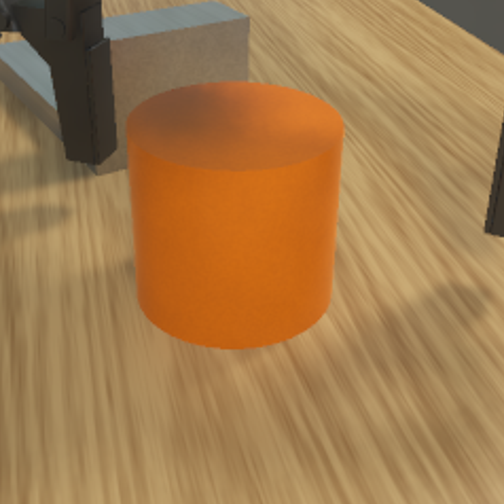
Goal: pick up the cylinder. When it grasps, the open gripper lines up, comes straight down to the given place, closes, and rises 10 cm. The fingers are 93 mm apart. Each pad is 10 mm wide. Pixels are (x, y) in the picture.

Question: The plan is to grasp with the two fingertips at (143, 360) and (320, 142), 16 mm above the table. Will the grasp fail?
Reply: No
